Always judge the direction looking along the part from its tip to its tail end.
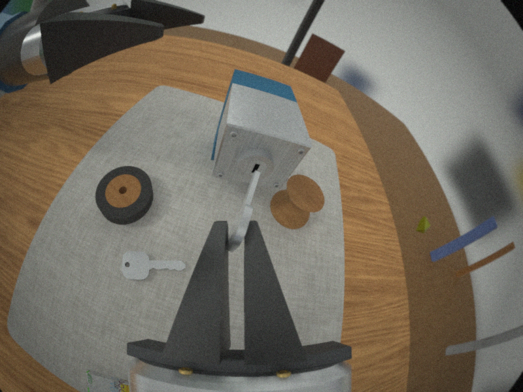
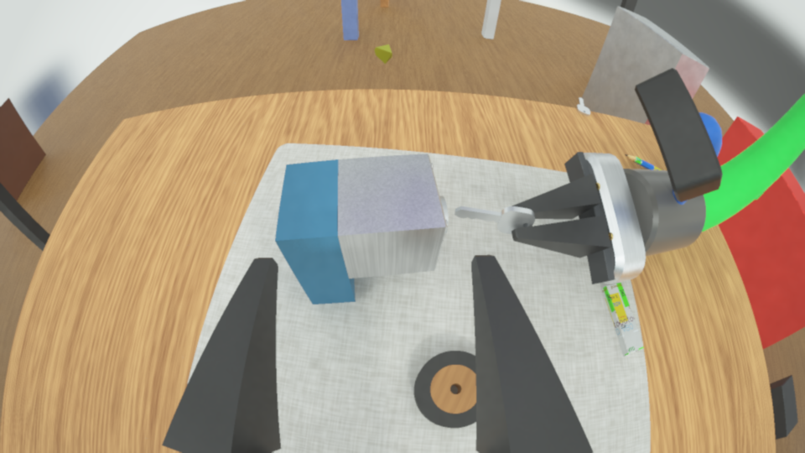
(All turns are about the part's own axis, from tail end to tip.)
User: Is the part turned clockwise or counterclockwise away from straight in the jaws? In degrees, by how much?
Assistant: Counterclockwise, 22.1 degrees
